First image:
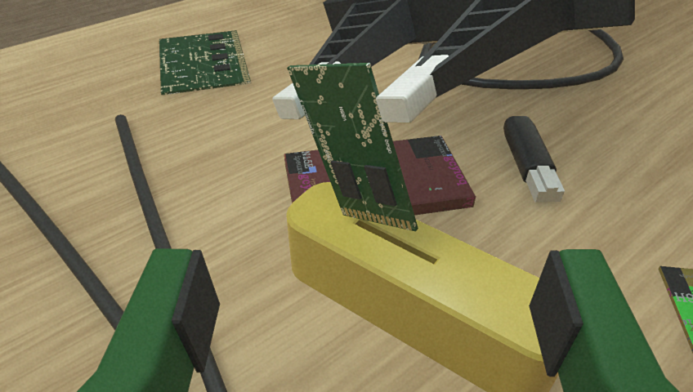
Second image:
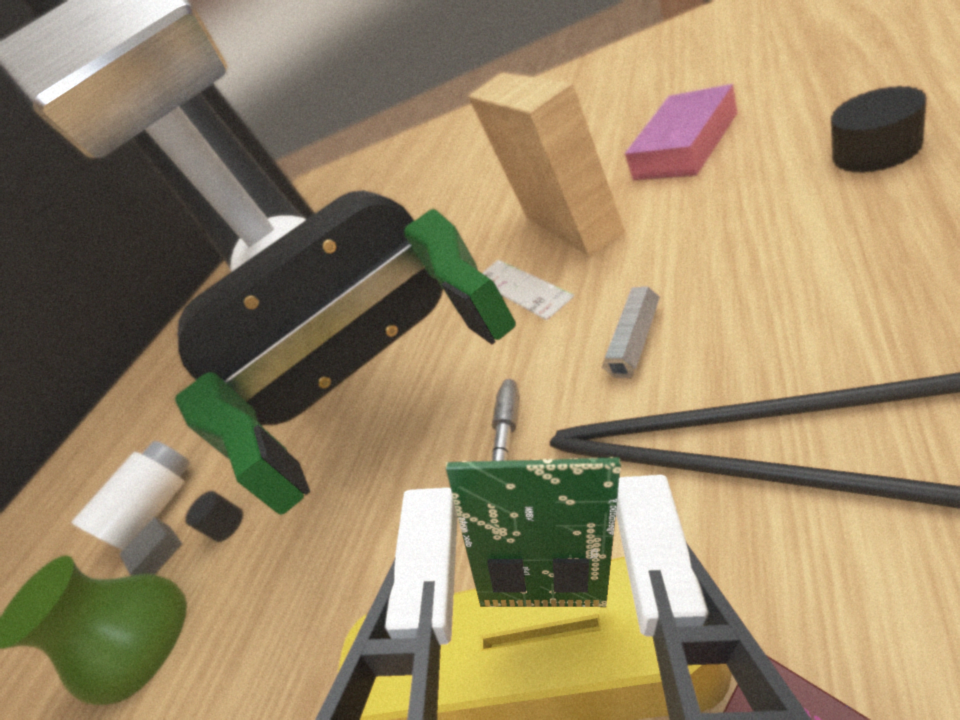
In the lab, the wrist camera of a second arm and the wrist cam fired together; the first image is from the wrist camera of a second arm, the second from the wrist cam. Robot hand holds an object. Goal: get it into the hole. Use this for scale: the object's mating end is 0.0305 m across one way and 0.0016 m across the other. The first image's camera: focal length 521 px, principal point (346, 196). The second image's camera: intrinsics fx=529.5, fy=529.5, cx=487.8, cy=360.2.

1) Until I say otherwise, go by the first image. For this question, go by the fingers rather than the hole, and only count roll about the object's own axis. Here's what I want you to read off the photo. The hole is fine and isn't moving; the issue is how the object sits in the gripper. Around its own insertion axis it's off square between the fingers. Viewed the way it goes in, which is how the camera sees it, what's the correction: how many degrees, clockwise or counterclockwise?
2.7 degrees counterclockwise

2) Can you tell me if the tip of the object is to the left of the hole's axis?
yes

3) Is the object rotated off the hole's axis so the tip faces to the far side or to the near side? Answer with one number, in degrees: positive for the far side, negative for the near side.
-8.1

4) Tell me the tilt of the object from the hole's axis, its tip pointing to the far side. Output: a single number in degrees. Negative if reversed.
-8.1

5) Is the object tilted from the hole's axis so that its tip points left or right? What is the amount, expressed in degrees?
right, 18.8°

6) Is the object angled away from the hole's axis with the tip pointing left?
no

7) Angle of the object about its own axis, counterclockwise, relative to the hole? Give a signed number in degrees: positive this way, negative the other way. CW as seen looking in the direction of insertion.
-2.2

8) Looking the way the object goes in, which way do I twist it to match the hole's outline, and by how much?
Counterclockwise, 2.2°
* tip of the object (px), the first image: (378, 222)
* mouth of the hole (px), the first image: (395, 239)
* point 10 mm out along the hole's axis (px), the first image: (397, 219)
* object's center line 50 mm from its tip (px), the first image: (331, 83)
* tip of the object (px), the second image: (542, 604)
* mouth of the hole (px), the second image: (537, 633)
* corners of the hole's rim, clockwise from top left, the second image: (481, 637), (596, 616), (598, 627), (481, 648)
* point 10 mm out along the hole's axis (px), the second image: (521, 619)
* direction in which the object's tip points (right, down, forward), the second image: [0.10, 0.75, 0.66]
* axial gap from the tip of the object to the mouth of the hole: 8 mm
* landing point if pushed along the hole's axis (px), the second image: (554, 616)
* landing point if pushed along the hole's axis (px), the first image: (377, 239)

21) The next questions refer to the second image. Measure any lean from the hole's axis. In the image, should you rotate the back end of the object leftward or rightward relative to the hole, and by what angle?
Leftward, 20.3°

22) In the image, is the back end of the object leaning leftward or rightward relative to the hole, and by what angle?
Rightward, 20.3°

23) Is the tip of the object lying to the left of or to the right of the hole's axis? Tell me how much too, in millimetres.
right, 5 mm
